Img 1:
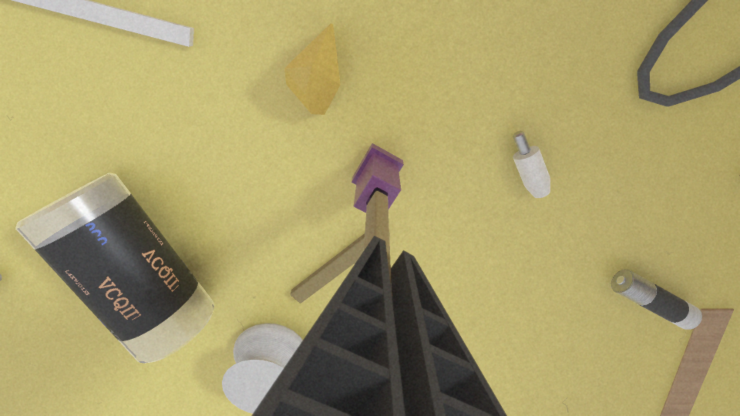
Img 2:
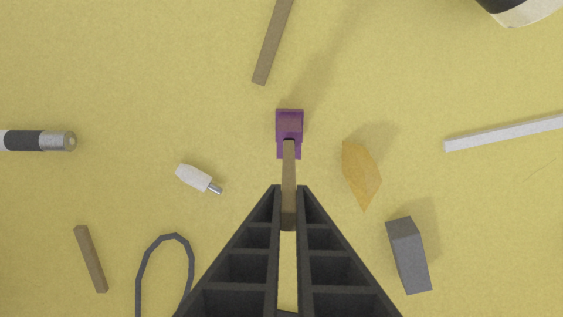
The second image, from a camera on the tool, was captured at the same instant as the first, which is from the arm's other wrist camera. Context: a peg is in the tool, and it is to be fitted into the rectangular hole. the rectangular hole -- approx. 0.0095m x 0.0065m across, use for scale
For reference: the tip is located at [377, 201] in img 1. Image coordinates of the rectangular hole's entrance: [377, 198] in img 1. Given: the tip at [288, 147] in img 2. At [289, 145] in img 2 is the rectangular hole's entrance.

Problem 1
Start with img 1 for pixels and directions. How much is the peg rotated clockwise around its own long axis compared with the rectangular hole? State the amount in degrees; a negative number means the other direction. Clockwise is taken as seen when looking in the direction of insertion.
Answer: 0

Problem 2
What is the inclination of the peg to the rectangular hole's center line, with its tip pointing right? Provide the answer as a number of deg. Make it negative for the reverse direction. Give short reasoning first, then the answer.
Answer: Tip at [377, 201]
20 mm back along its center line: [376, 223]
If it were straight, that would be at [377, 223]
The difference has a component of 0.2 px left
At about 2.68 px/mm, that's 0.2 / 2.68 = 0.1 mm
Its tail end leans asin(0.1 / 20) = 0° that way
Final answer: 0

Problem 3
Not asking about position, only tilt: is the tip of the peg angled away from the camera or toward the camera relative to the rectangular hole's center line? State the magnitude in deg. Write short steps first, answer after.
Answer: If it were straight, the peg would be seen about 24° from end-on
It's seen about 24° from end-on
Its tail end leans 24 - 24 = 0°
Final answer: 0 degrees

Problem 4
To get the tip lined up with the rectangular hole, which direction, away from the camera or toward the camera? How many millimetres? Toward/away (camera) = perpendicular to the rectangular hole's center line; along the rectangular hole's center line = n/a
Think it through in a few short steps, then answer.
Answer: Img 1: tip at [377, 201], rectangular hole at [377, 198]
Img 2: tip at [288, 147], rectangular hole at [289, 145]
Let g be the gap along the axis, d the offset away from img 1's camera, and s the offset to the right in img 1
s ≈ 0.1 mm
In img 1 it looks 1.2 mm out along the axis: 0.4 g + 0.92 d = 1.2
In img 2 it looks 0.9 mm out along the axis: 0.38 g - 0.81 d + 0.45 s = 0.9
Solving: g = 2.6 mm, d = 0.2 mm
Final answer: toward, 0.2 mm
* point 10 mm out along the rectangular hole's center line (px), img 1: [376, 208]
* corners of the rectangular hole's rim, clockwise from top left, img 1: [375, 186], [389, 193], [378, 211], [364, 204]
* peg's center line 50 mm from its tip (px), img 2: [288, 195]
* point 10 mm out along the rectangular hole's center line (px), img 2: [288, 153]
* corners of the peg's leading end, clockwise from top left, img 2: [284, 140], [293, 140], [293, 154], [284, 154]
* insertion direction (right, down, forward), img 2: [0.03, -0.42, 0.91]
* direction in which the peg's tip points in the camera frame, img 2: [0.03, -0.42, 0.91]
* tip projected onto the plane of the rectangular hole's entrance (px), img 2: [288, 145]
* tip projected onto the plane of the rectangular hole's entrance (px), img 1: [377, 199]

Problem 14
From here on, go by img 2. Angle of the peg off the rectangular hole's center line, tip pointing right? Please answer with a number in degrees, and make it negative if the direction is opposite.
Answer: 0
